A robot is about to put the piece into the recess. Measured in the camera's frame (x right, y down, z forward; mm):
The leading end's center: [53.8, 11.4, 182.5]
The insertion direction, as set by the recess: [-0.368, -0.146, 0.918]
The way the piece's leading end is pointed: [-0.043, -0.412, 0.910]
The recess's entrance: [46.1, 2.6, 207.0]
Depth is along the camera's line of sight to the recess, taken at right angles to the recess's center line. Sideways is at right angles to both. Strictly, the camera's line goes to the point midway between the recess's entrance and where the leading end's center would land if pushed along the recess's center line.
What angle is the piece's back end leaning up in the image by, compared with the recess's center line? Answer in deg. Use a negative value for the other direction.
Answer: -20
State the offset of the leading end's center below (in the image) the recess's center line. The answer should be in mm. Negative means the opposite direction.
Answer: 5
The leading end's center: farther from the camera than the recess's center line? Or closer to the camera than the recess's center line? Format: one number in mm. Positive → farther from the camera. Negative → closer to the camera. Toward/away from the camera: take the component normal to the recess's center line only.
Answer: -1
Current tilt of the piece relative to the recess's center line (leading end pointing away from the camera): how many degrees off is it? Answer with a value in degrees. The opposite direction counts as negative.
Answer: 14
